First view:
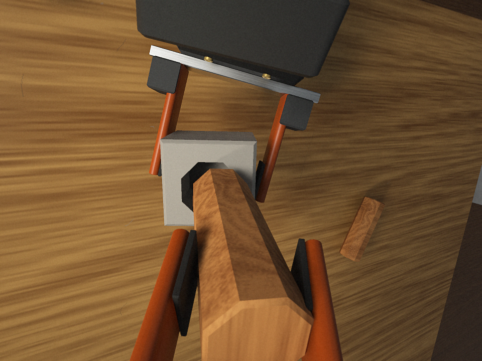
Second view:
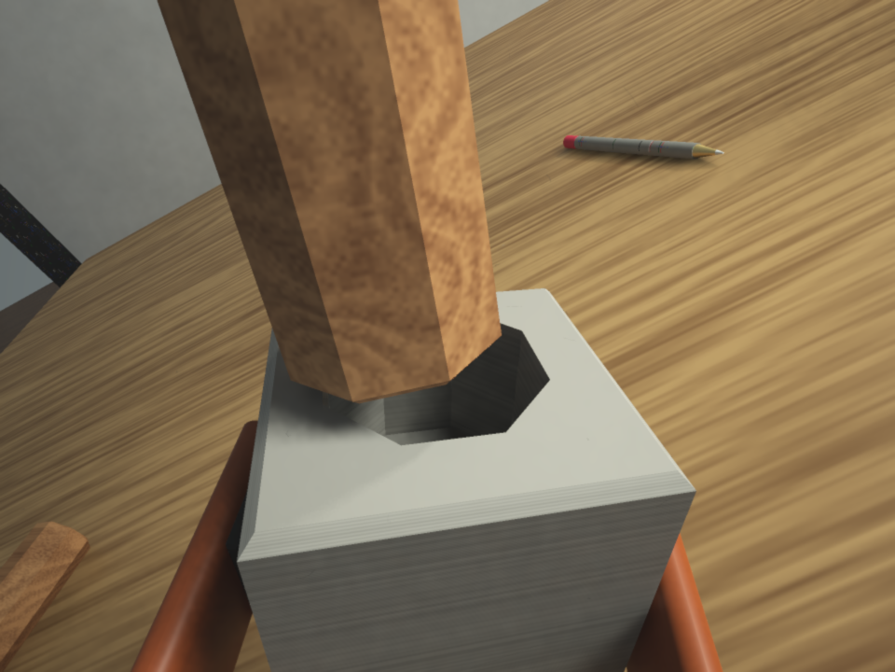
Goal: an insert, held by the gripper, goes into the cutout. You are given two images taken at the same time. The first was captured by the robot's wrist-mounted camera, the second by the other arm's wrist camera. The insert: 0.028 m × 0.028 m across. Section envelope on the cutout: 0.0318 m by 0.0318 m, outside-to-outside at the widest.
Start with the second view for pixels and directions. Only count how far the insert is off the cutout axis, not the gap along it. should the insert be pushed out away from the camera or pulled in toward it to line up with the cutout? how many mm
pushed out away from the camera, 0.9 mm

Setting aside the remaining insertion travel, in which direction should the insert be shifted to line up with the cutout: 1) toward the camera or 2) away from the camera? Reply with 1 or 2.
2

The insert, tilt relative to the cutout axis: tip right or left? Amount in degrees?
right, 10 deg

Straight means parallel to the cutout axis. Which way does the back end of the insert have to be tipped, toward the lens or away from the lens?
Toward the lens

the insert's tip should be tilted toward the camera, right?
no

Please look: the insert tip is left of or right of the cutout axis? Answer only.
left

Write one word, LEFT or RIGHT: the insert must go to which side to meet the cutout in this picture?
RIGHT

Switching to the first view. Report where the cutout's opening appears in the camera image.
(210, 190)

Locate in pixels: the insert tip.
(219, 192)

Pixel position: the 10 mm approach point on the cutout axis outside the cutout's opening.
(209, 196)

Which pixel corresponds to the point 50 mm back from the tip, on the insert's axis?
(234, 249)

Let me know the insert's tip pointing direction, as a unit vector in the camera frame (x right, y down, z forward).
[-0.18, -0.38, 0.91]

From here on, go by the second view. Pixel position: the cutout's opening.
(432, 363)

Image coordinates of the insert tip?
(396, 345)

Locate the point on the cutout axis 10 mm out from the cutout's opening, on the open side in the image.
(433, 304)

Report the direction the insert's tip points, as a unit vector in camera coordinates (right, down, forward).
[0.16, 0.88, 0.46]

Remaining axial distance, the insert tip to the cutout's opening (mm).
4.0 mm

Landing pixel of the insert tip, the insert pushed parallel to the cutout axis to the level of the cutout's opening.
(397, 368)

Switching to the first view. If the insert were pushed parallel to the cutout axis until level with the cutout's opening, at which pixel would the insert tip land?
(220, 190)

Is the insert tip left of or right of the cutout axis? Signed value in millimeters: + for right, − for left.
5.1
